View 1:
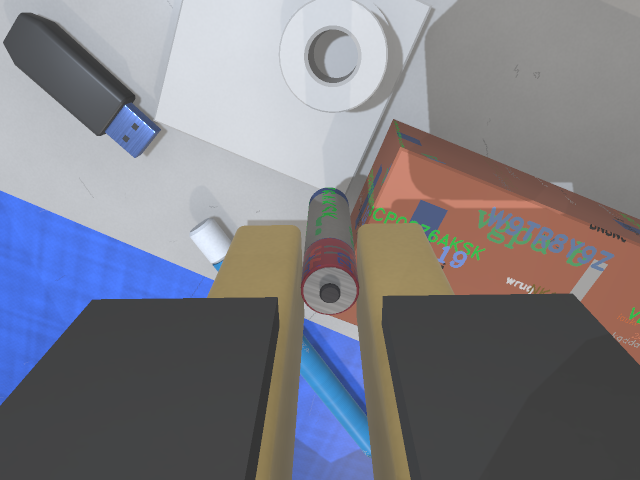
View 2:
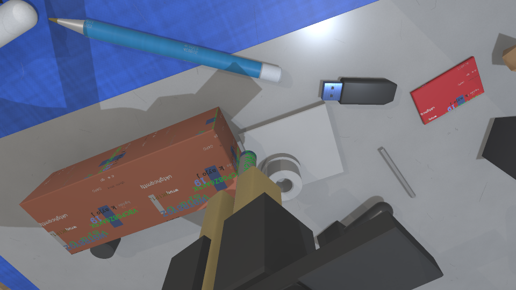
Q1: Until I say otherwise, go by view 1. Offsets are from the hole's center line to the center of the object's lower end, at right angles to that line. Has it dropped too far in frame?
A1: Yes
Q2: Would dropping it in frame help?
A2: No
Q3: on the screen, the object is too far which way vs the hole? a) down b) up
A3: a
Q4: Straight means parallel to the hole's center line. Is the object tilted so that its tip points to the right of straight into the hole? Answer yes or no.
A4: no
